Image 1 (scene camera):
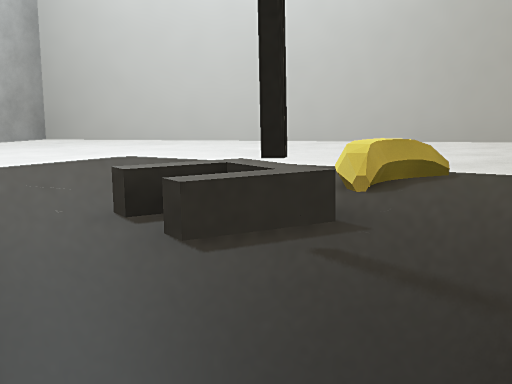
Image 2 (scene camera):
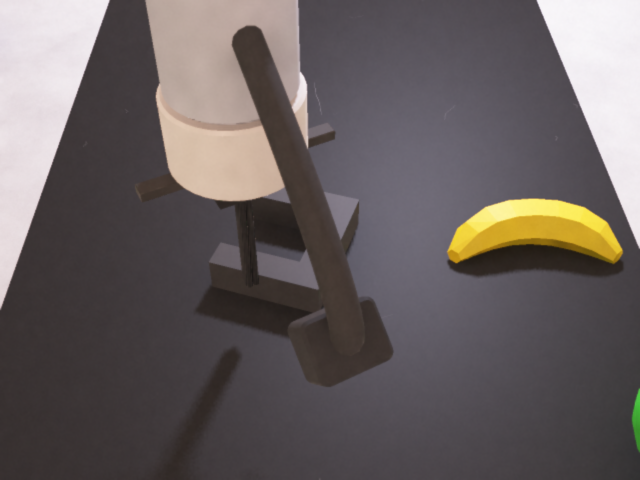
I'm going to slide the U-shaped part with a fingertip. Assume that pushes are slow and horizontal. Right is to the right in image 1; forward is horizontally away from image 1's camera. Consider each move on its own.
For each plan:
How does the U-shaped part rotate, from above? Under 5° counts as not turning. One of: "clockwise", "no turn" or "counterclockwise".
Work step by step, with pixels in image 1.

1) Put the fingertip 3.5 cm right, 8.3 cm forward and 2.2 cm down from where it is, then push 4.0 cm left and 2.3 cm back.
Center of mass: [230, 191]
Path: [340, 186] to [261, 193]
Looking along the push, its line passes 0.1 cm right of the center of mass.
That leaves almost no lever to turn it.
Answer: no turn

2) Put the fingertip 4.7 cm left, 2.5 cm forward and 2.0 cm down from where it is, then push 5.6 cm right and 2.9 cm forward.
Center of mass: [230, 191]
Path: [162, 201] to [292, 190]
Looking along the push, its line passes 1.0 cm right of the center of mass.
Pushing on the right turns it counterclockwise.
Answer: counterclockwise

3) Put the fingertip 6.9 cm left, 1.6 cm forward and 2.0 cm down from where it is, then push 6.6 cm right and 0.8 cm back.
Center of mass: [230, 191]
Path: [105, 207] to [267, 207]
Looking along the push, its line passes 4.2 cm right of the center of mass.
Pushing on the right turns it counterclockwise.
Answer: counterclockwise

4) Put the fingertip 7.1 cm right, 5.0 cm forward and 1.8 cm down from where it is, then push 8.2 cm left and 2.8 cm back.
Center of mass: [230, 191]
Path: [427, 184] to [247, 196]
Looking along the push, its line passes 3.1 cm left of the center of mass.
Pushing on the left turns it clockwise.
Answer: clockwise

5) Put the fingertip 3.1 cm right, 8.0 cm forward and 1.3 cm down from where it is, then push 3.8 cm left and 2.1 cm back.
Center of mass: [230, 191]
Path: [333, 169] to [257, 175]
Looking along the push, its line passes 0.1 cm left of the center of mass.
That leaves almost no lever to turn it.
Answer: no turn
